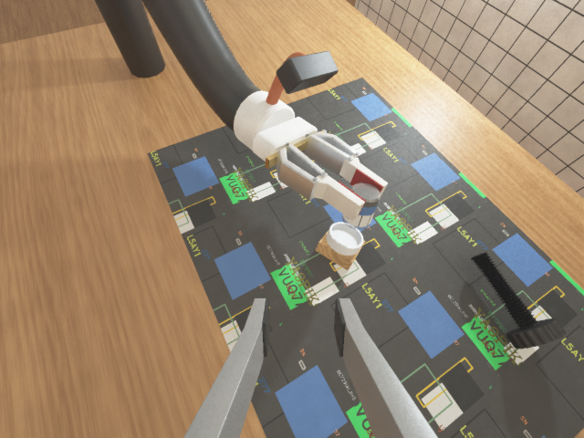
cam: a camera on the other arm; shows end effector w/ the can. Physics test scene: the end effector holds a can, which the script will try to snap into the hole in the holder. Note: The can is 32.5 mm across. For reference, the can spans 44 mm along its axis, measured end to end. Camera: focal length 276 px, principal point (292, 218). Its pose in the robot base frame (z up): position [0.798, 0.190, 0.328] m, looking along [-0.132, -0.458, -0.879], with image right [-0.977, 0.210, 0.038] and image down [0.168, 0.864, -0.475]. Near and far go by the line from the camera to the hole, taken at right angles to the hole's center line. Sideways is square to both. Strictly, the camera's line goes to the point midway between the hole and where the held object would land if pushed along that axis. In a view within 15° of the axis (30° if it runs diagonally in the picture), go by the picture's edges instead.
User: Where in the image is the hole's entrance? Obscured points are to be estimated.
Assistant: (346, 234)

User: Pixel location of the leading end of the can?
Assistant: (355, 221)

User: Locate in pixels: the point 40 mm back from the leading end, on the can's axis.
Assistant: (365, 194)

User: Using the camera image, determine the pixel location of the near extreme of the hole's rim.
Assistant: (341, 243)

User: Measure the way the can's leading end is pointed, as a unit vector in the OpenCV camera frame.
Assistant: [-0.11, 0.73, 0.68]

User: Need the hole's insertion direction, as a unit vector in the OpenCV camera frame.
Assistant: [-0.24, 0.71, 0.66]

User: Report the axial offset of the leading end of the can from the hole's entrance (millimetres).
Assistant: 26.9 mm

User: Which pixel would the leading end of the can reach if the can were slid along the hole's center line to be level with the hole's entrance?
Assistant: (346, 236)

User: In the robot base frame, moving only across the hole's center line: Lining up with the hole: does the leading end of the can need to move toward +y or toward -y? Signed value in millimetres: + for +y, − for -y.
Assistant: -2.8

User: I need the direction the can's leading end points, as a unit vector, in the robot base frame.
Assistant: [0.13, 0.29, -0.95]

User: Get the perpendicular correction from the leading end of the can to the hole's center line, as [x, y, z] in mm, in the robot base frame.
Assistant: [-1.0, -2.8, -1.0]

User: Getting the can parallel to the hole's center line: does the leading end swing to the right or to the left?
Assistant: Left

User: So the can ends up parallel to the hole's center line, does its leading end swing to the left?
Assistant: Yes
